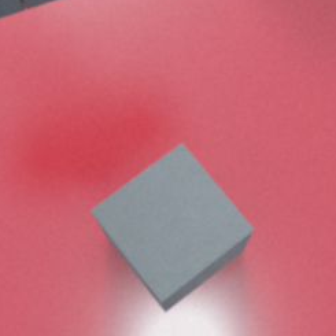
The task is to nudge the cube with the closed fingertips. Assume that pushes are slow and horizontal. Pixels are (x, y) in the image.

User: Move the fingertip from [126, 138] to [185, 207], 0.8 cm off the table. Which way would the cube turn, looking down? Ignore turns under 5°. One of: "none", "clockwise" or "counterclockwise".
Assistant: clockwise
